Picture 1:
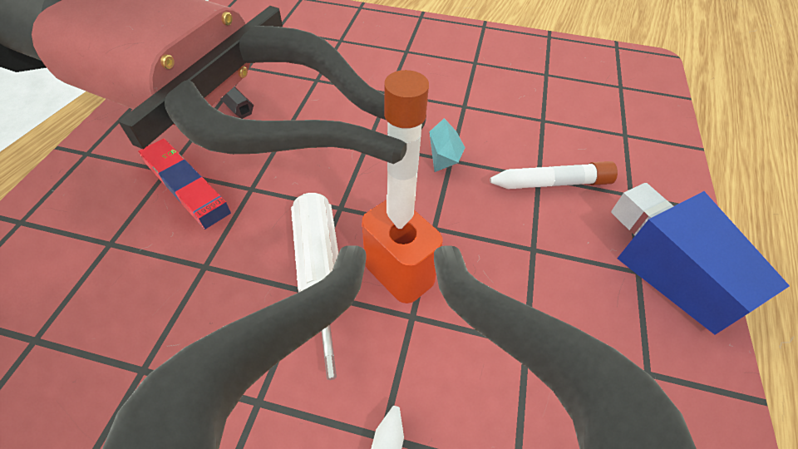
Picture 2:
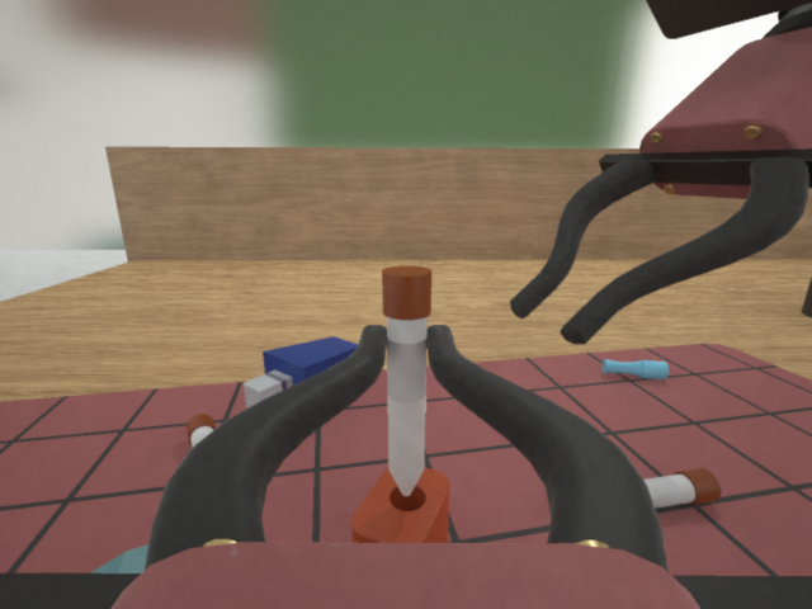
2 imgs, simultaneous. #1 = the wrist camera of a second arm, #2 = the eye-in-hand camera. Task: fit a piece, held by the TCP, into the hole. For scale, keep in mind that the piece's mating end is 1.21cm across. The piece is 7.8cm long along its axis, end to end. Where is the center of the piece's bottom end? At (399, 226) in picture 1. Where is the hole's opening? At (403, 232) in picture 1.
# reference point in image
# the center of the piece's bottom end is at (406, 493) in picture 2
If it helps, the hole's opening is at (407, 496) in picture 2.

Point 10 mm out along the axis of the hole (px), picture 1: (403, 219)
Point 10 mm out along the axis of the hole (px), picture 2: (407, 472)
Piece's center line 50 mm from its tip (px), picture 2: (406, 360)
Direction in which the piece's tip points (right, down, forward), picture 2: [0.00, 0.96, 0.29]
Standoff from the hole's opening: 3.3 mm
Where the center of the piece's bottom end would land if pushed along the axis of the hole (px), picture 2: (406, 500)
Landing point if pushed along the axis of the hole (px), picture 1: (399, 230)

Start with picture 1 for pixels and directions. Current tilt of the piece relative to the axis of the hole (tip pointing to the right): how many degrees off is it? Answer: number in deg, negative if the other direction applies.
0

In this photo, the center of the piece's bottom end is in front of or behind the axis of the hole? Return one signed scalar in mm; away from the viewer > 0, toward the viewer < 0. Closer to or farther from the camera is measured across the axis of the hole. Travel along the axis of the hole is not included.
1.2

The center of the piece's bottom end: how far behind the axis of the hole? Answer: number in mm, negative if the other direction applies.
1.2

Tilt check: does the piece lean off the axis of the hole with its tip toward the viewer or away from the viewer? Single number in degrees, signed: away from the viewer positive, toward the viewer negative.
0
